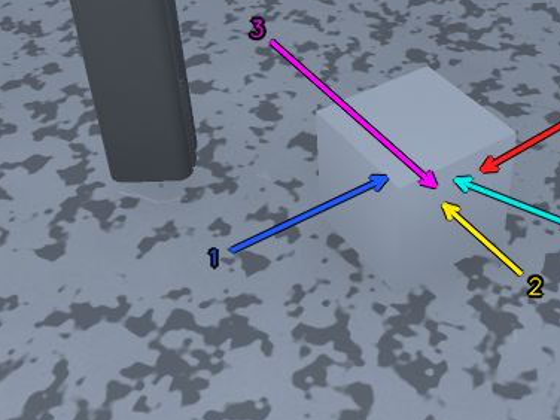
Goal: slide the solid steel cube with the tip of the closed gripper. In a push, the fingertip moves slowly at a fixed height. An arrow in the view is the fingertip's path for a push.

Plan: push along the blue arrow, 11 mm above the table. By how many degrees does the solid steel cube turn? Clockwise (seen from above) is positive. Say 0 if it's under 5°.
32
